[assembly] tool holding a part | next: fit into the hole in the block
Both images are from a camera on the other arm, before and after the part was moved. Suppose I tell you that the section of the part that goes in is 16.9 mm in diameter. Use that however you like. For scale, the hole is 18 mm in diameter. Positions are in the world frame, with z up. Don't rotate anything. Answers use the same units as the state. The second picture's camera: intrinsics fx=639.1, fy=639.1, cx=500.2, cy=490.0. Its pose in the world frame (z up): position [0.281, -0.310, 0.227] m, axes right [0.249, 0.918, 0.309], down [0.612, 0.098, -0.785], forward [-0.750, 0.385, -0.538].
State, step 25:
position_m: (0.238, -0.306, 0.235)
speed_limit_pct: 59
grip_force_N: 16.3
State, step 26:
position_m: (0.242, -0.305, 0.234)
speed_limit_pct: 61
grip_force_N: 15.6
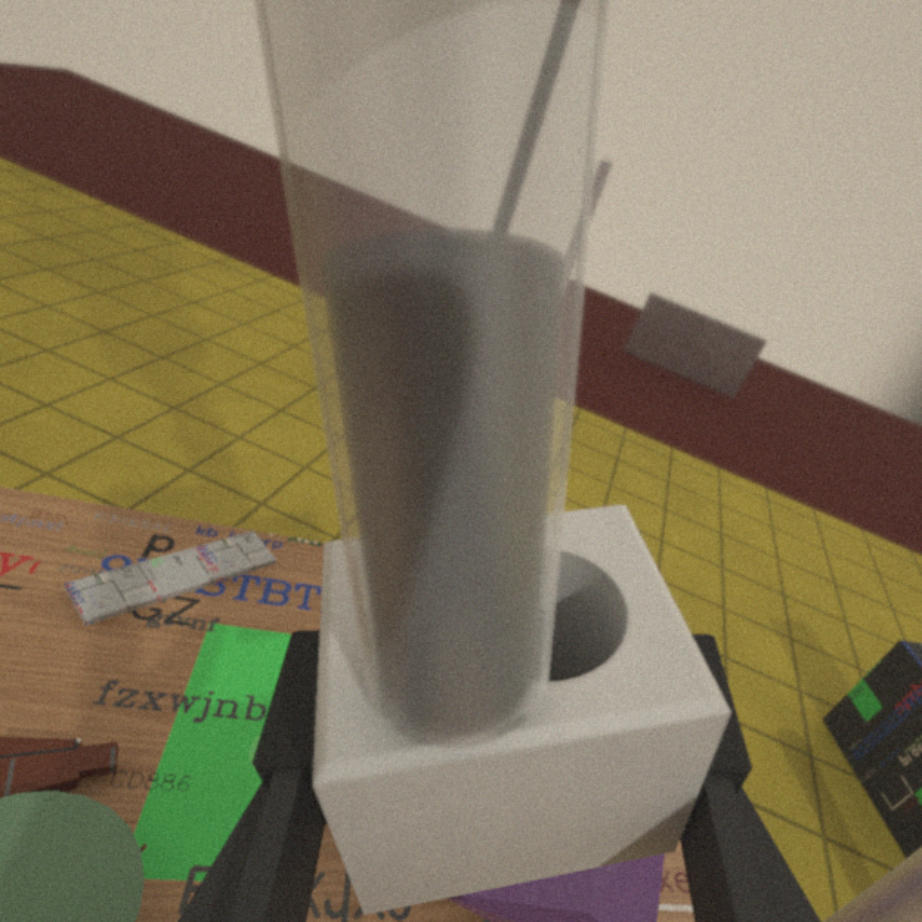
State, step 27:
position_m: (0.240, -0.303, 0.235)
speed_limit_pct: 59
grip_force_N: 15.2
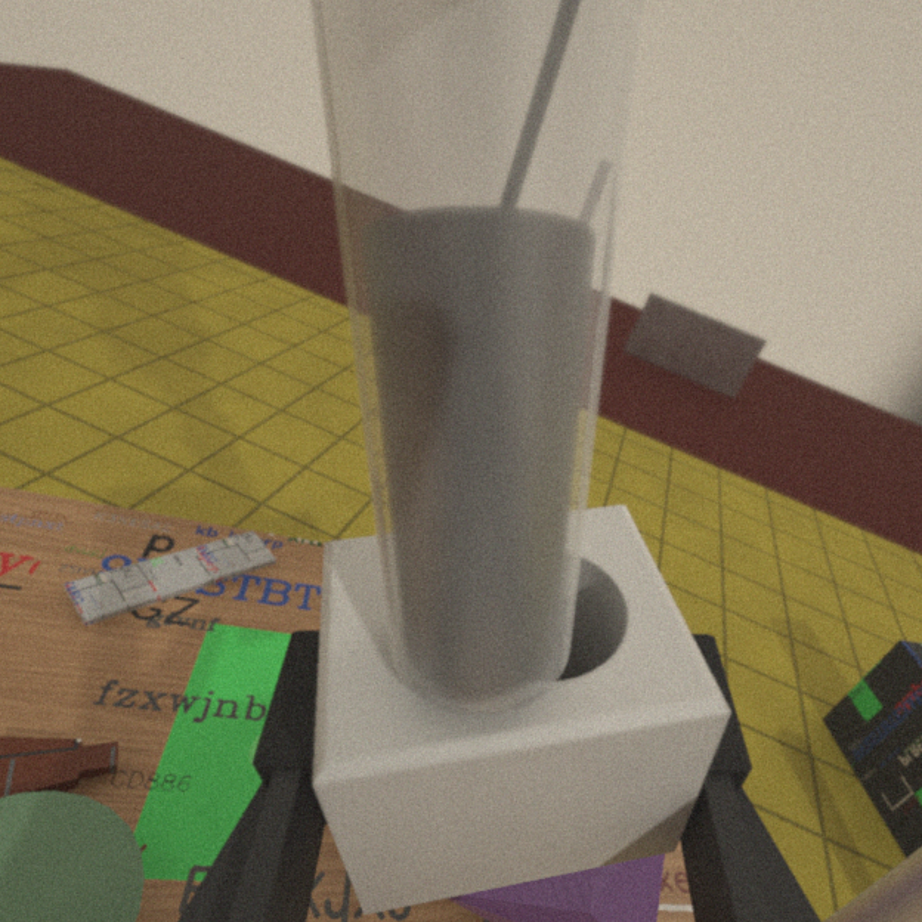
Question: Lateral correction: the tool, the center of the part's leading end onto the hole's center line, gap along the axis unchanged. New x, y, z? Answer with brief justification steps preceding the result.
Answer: Now at (0.240, -0.303, 0.235)
Move by (-0.004, 0.007, 0.002)
x: 0.240 - 0.004 = 0.236
y: -0.303 + 0.007 = -0.296
z: 0.235 + 0.002 = 0.237
Final answer: (0.236, -0.296, 0.237)
